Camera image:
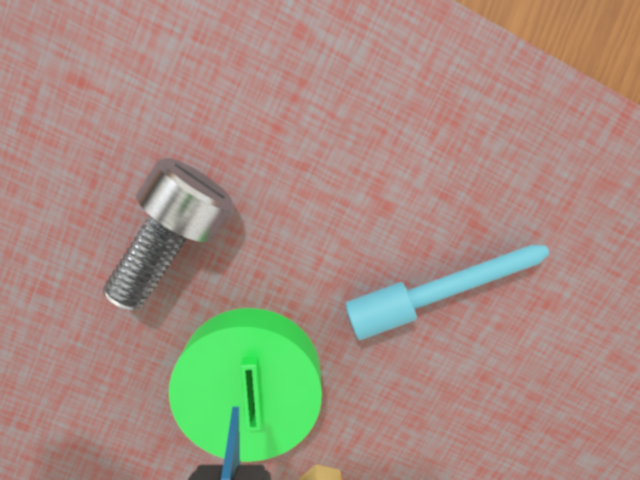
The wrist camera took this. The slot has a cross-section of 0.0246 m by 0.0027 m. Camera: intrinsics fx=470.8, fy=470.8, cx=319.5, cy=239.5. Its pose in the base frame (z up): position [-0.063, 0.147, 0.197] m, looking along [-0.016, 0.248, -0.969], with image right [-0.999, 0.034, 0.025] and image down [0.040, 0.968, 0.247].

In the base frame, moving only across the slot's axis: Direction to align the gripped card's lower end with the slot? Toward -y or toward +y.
+y
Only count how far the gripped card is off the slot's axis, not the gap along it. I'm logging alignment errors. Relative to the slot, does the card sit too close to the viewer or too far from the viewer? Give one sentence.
It sits too close to the viewer.
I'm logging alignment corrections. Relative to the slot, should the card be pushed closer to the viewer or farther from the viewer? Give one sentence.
It should be pushed farther from the viewer.
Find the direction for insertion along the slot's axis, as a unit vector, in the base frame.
[0.00, 0.00, -1.00]
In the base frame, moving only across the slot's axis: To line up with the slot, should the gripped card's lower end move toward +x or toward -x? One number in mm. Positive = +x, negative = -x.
-0.2
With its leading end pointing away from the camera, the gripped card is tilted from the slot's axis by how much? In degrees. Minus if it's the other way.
+4
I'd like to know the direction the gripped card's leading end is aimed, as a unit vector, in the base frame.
[0.08, 0.05, -1.00]
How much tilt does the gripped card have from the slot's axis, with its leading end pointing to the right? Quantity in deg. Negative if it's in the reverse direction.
-3
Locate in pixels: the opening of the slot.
(250, 399)
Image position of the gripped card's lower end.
(236, 441)
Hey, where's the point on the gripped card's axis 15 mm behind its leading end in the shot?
(232, 475)
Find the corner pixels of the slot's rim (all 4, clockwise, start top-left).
(244, 369), (252, 369), (256, 427), (249, 427)
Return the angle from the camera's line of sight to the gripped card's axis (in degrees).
35°
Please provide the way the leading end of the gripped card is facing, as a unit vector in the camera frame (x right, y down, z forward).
[-0.10, -0.20, 0.98]
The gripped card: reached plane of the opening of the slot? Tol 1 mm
no
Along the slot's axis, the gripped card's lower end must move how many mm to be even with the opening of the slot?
32.1 mm
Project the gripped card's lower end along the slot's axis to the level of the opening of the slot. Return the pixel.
(249, 384)
